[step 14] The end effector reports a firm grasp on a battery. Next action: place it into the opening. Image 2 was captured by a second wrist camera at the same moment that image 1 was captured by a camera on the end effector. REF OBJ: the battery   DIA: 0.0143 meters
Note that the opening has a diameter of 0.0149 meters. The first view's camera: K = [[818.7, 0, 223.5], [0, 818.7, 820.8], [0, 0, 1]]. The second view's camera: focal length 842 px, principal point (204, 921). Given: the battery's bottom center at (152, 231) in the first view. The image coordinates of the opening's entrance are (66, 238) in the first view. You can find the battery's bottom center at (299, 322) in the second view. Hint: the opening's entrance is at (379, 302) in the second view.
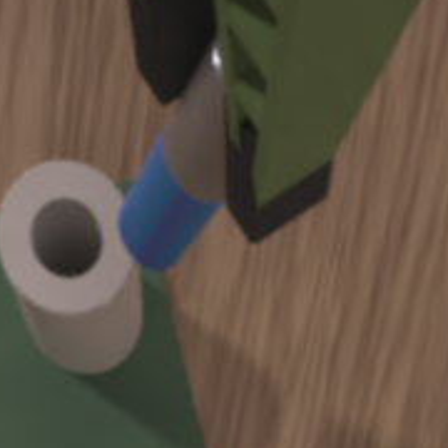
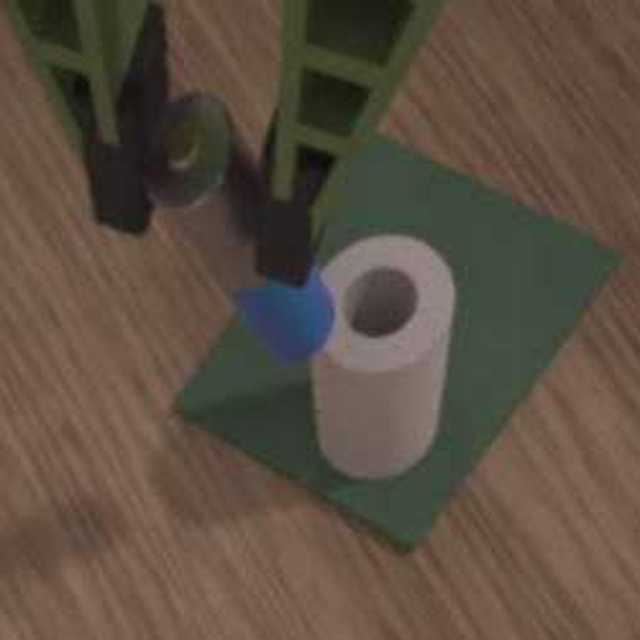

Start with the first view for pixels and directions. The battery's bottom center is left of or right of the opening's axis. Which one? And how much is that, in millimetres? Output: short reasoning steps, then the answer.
Bottom at (152, 231), opening at (66, 238)
Gap along the axis ≈ 9.2 mm
Pushed straight in, it lands at (153, 253)
Its miss has a component of 83.4 px right
Scale that way ≈ 4.8 px/mm
Offset = 83.4 / 4.8 = 17.4 mm
So: right, 17.4 mm
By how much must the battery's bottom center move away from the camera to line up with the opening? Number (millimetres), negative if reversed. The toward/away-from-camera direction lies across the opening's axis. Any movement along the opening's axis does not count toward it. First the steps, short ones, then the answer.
The first view: bottom at (152, 231), opening at (66, 238)
The second view: bottom at (299, 322), opening at (379, 302)
Let g be the gap along the axis, d the offset away from the first view's camera, and s the offset to the right in the first view
s ≈ 17.4 mm
In the first view it looks -2.0 mm out along the axis: 0.41 g + 0.91 d - 0.09 s = -2.0
In the second view it looks -1.7 mm out along the axis: 0.64 g - 0.51 d - 0.57 s = -1.7
Solving: g = 9.2 mm, d = -4.6 mm
So: 4.6
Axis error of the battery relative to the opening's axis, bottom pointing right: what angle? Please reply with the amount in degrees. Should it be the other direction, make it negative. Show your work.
Bottom at (152, 231)
30 mm back along its center line: (209, 144)
If it were straight, that would be at (148, 138)
The difference has a component of 60.4 px right
At about 6.08 px/mm, that's 60.4 / 6.08 = 9.9 mm
Its tail end leans asin(9.9 / 30) = 19° that way, so its bottom points left
So: -19
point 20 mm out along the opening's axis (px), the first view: (53, 184)
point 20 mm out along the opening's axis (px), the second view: (382, 213)
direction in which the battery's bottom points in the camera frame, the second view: [0.42, -0.16, 0.89]
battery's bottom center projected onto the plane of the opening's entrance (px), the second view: (303, 356)
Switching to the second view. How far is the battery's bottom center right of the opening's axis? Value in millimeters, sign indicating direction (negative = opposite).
-15.6
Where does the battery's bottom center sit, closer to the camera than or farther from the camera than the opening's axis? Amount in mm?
closer, 9.0 mm
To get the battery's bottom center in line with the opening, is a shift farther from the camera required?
yes
